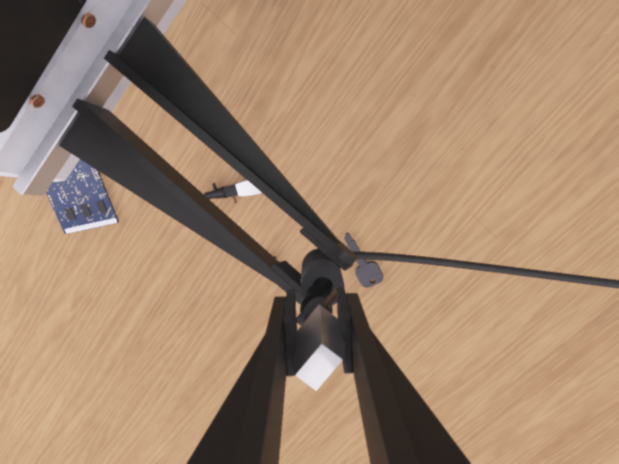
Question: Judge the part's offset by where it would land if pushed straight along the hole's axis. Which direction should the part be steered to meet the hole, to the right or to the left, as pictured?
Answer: It should be steered to the right.
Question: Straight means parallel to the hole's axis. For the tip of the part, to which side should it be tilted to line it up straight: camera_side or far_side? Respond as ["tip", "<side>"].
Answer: ["tip", "camera_side"]
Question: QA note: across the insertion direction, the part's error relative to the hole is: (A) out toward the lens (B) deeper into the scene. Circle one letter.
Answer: B
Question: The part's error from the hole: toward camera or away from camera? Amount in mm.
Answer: Away from camera, 1.9 mm.
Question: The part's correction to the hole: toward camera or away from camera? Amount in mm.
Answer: Toward camera, 1.9 mm.
